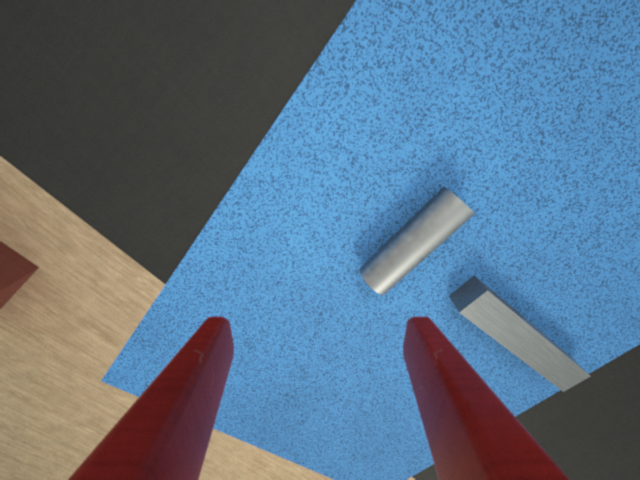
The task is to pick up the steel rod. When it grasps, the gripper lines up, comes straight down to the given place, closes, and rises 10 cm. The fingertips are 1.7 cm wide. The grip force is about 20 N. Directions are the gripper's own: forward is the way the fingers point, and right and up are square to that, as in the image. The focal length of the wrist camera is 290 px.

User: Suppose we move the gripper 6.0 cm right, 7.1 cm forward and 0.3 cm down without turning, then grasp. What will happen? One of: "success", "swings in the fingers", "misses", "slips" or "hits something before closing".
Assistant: misses
